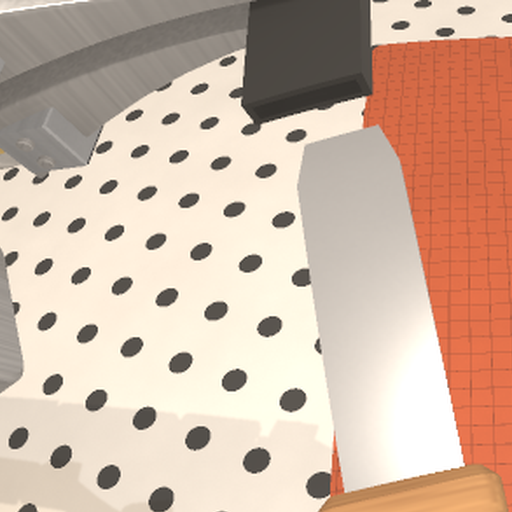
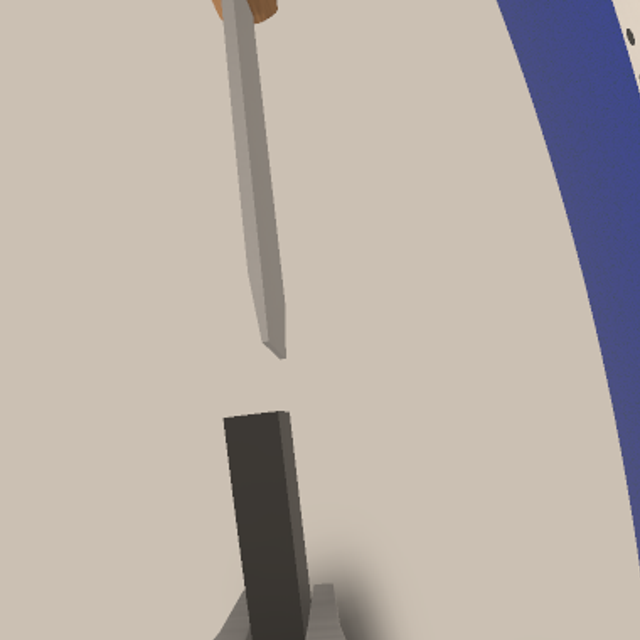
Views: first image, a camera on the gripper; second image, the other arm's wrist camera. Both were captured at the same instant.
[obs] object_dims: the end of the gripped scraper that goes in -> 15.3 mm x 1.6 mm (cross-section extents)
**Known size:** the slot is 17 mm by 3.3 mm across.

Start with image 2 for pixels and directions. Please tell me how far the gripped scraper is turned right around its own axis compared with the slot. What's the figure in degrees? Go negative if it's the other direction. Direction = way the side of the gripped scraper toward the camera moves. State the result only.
-6
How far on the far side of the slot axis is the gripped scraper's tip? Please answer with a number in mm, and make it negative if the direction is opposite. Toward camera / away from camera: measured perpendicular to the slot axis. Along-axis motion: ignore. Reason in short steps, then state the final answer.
Image 2: tip at (274, 350), slot at (259, 414)
Image 1: tip at (342, 135), slot at (306, 99)
Let g be the gap along the axis, d the offset away from image 2's camera, and s the offset to the right in image 2
s ≈ 2.6 mm
In image 2 it looks 7.6 mm out along the axis: 1.0 g - 0.01 d = 7.6
In image 1 it looks 5.4 mm across the axis (right is positive): 0.89 d + 0.45 s = 5.4
Solving: g = 7.6 mm, d = 4.8 mm
Final answer: +4.8
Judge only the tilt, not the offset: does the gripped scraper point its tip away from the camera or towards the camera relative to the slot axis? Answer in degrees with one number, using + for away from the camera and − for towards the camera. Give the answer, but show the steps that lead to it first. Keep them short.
Tip at (274, 350)
30 mm back along its center line: (251, 136)
If it were straight, that would be at (249, 125)
The difference has a component of 10.0 px away from the camera
At about 2.76 px/mm, that's 10.0 / 2.76 = 3.6 mm
Its tail end leans asin(3.6 / 30) = 7° that way, so its tip points towards the camera
Final answer: -7
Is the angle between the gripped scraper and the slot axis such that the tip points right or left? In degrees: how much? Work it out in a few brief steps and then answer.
Tip at (274, 350)
30 mm back along its center line: (251, 136)
If it were straight, that would be at (249, 125)
The difference has a component of 1.3 px right
At about 7.88 px/mm, that's 1.3 / 7.88 = 0.2 mm
Its tail end leans asin(0.2 / 30) = 0° that way
Final answer: 0°
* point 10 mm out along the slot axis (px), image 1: (305, 147)
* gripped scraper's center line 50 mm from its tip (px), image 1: (396, 436)
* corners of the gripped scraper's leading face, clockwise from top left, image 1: (304, 144), (378, 124), (379, 127), (306, 147)
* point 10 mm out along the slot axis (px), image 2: (250, 330)
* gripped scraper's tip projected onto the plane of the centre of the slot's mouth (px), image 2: (281, 412)
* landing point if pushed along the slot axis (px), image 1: (341, 99)
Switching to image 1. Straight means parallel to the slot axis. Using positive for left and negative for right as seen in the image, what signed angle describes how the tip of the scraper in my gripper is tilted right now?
6°
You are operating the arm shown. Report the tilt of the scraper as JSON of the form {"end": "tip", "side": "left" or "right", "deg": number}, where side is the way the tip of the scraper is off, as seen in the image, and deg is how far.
{"end": "tip", "side": "left", "deg": 6}
